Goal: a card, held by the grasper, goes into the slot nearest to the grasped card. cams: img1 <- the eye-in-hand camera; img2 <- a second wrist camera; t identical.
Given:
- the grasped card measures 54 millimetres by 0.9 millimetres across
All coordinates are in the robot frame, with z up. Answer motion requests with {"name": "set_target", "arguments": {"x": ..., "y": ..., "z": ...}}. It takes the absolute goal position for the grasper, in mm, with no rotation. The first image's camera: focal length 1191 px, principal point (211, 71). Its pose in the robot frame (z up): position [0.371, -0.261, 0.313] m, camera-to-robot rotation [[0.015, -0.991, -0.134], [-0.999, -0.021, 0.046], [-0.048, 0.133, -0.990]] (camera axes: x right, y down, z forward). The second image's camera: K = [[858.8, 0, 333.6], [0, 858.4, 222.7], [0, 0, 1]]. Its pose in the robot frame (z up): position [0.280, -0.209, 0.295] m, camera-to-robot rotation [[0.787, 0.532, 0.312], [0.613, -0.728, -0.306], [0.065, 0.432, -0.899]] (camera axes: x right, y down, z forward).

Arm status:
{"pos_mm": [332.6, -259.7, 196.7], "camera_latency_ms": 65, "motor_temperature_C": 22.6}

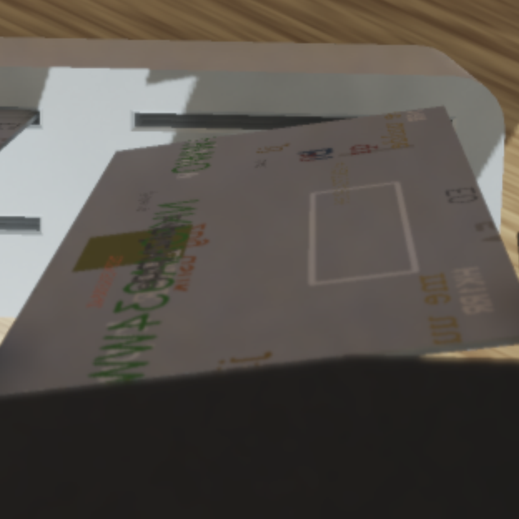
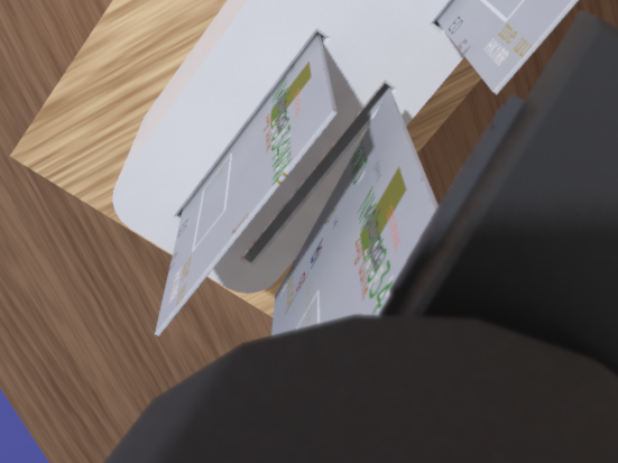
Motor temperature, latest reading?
22.6 C
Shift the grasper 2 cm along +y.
{"name": "set_target", "arguments": {"x": 332.6, "y": -239.7, "z": 196.7}}
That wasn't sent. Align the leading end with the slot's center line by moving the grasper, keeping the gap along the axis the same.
{"name": "set_target", "arguments": {"x": 331.2, "y": -262.4, "z": 196.7}}
